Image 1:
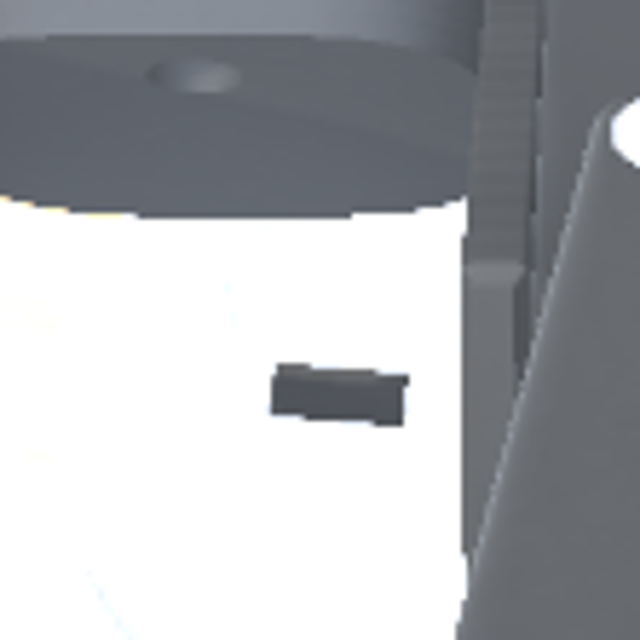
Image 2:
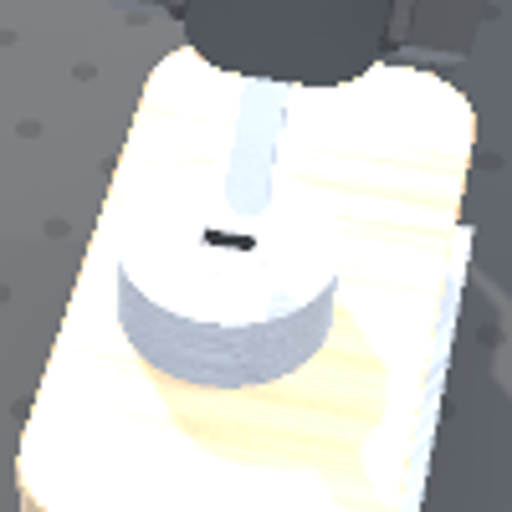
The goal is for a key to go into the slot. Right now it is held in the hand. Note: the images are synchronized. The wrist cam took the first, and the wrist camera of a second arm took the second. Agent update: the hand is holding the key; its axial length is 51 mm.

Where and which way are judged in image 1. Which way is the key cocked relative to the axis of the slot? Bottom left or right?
right

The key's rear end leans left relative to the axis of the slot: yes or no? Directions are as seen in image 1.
yes

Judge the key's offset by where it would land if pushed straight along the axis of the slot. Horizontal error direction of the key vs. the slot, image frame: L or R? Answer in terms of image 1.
L

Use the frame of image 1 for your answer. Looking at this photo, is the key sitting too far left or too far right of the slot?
It's sitting too far left.

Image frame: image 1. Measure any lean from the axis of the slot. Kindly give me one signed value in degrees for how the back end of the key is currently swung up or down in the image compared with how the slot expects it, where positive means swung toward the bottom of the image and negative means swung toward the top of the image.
-1.8°

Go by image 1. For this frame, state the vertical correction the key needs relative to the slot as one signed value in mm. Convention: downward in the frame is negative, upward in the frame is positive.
-1.5 mm

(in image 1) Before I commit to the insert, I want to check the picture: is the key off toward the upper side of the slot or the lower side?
It's off toward the upper side in the picture.

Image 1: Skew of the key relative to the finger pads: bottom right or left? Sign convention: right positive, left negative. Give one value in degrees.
0.0
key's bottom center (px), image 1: [297, 332]
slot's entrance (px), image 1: [338, 394]
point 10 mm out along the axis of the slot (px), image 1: [337, 353]
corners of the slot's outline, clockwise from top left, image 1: [274, 361], [409, 373], [403, 428], [267, 416]
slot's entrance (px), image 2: [228, 240]
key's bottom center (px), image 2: [246, 209]
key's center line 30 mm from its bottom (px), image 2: [277, 51]
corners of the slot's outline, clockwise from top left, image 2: [204, 228], [257, 237], [252, 252], [200, 243]
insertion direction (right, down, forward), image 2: [0.07, 0.65, 0.76]
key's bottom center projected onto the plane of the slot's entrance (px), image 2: [243, 249]
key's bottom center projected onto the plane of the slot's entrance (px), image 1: [299, 366]

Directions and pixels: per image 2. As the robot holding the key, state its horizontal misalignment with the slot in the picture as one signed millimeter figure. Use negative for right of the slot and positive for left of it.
-2.1 mm

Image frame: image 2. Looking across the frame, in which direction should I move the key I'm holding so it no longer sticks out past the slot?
To the left.
